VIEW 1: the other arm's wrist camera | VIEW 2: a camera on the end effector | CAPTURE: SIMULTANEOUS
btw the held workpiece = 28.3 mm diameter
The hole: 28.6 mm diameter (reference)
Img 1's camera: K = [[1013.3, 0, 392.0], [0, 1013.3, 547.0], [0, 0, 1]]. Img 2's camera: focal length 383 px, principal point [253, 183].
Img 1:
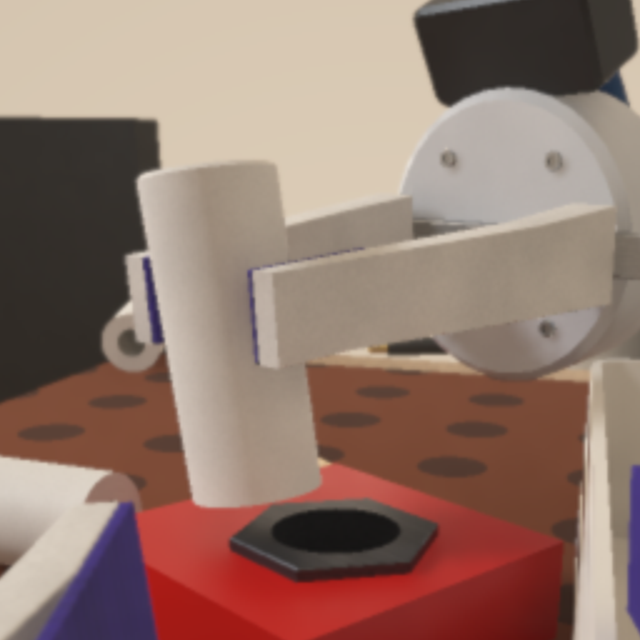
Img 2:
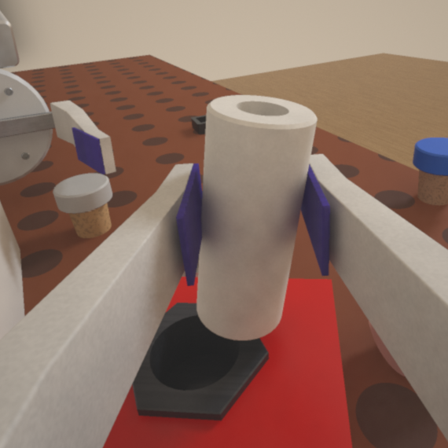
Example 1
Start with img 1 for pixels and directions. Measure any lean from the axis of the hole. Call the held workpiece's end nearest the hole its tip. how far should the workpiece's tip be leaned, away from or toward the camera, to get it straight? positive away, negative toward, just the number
+6.4°

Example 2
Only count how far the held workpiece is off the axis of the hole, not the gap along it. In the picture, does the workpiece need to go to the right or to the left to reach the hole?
It needs to go to the right.

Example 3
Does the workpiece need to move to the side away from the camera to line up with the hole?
No

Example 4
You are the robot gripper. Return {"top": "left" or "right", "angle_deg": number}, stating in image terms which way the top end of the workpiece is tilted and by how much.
{"top": "left", "angle_deg": 7.0}

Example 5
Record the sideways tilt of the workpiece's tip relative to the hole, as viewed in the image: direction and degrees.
Right, 7.0°
